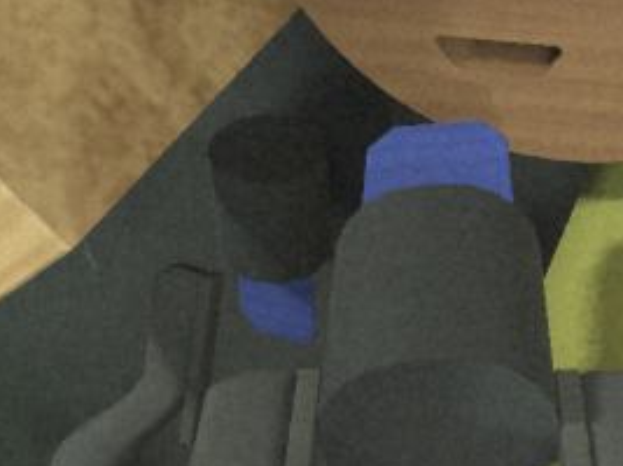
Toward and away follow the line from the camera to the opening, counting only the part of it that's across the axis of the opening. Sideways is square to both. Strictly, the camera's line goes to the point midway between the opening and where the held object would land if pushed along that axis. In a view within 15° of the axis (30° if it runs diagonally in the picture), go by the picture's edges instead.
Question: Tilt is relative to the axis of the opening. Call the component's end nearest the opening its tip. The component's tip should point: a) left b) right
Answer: b

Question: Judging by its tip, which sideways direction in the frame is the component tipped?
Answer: Left

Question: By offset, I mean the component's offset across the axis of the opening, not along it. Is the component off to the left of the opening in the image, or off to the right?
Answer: It's off to the left.

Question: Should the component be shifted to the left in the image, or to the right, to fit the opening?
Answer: It should be shifted to the right.

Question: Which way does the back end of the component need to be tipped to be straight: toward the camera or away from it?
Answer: The back end needs to be tipped away from the camera.

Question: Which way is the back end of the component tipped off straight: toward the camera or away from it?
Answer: The back end is tipped toward the camera.

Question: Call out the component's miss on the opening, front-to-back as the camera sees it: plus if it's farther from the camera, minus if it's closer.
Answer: +0.7 mm
